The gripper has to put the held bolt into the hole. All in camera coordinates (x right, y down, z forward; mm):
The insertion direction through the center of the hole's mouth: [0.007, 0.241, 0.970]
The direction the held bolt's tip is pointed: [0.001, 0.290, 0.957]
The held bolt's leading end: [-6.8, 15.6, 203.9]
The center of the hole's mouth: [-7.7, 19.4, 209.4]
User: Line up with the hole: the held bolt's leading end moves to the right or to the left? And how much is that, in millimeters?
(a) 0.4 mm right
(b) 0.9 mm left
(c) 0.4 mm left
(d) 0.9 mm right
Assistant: b
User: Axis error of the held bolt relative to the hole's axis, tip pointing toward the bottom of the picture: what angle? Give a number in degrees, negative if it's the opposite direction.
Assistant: 3
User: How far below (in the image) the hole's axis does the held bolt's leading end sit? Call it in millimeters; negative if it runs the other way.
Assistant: -2.4
